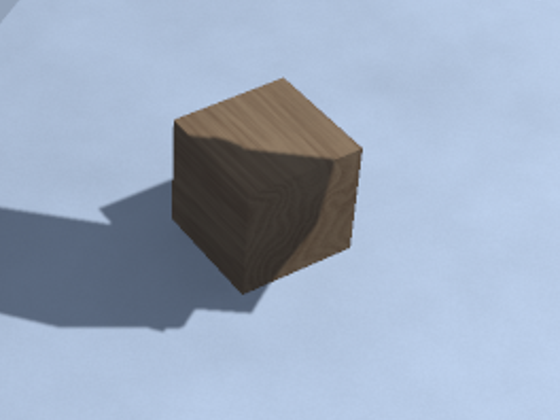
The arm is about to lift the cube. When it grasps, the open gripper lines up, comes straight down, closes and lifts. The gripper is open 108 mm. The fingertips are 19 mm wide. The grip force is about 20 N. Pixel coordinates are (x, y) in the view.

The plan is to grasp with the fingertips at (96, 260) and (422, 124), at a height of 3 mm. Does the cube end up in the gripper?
Yes
